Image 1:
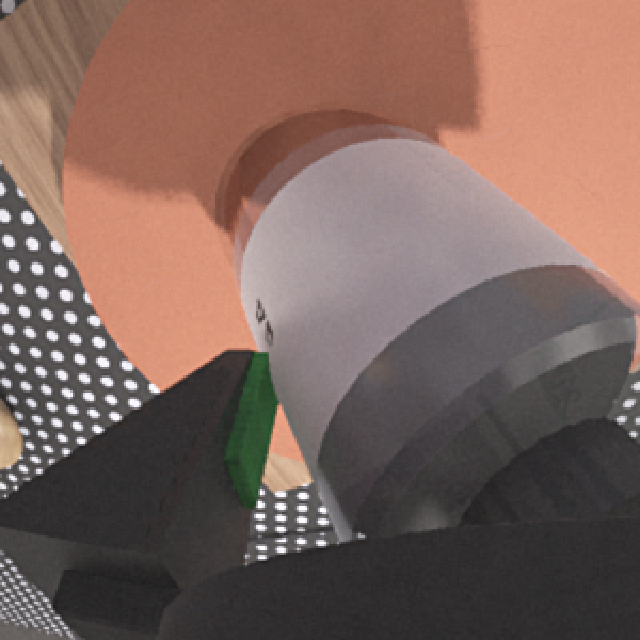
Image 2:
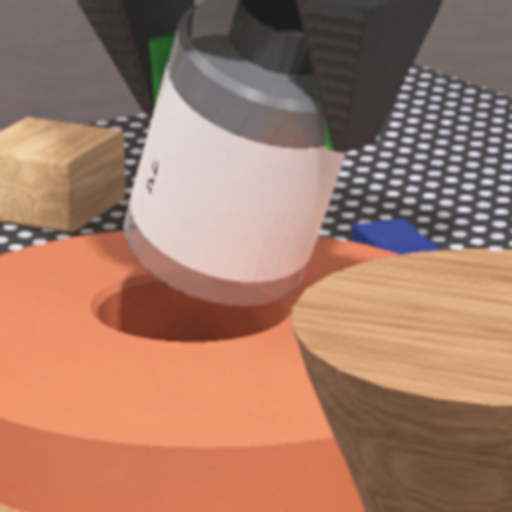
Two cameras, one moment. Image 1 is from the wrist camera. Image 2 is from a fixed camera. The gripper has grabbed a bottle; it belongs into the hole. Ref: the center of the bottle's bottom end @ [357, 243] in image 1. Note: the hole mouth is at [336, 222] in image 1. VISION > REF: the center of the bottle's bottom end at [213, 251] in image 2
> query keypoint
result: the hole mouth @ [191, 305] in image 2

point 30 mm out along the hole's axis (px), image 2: [190, 206]
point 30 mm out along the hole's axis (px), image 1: [330, 295]
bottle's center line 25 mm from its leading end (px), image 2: [235, 180]
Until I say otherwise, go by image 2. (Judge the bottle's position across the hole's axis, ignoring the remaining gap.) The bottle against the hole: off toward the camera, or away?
toward the camera
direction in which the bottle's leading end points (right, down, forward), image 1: [-0.44, -0.52, 0.73]
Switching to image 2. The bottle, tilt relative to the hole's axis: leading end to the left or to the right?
left
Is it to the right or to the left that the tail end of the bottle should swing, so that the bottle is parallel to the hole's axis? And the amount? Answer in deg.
14.2 degrees left
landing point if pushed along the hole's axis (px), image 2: [213, 306]
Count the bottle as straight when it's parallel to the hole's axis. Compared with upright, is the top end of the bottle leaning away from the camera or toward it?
toward
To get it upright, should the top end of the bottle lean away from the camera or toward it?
away
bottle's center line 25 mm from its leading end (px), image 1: [406, 309]
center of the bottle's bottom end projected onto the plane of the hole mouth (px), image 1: [358, 206]
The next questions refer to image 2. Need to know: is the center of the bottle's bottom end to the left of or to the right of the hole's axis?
right
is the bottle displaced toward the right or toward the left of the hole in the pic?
toward the right
